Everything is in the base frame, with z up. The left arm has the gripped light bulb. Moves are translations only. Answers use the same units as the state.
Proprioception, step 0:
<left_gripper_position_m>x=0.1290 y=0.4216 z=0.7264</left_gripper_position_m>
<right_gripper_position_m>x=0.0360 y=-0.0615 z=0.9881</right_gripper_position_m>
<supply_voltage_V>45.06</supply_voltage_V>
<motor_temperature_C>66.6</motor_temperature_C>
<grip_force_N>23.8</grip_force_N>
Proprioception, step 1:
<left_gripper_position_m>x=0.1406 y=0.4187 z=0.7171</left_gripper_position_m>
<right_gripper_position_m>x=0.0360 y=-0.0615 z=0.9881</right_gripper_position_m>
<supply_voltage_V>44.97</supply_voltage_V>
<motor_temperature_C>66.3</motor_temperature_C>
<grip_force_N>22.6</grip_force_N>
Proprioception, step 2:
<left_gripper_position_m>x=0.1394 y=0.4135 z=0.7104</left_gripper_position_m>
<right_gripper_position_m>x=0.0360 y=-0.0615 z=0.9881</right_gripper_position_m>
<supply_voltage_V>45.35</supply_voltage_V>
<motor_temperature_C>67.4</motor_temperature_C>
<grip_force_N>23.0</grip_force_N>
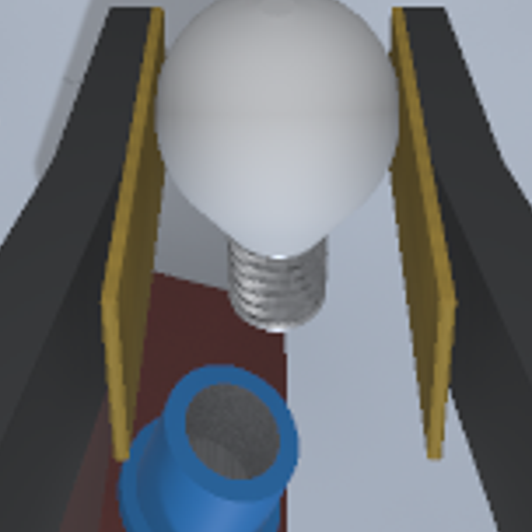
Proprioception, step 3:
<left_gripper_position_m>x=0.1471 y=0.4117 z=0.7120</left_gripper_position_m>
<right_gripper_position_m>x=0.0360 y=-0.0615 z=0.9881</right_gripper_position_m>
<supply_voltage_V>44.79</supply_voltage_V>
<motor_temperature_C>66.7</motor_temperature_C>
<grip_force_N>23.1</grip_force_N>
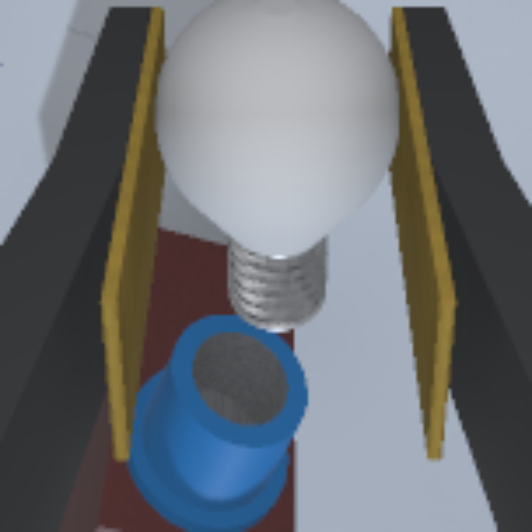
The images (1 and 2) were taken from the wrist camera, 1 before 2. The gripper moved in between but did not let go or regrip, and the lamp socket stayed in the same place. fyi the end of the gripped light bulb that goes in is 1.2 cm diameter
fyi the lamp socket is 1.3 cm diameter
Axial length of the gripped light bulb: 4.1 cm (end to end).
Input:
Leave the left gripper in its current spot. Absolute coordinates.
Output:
x=0.1471 y=0.4117 z=0.7120
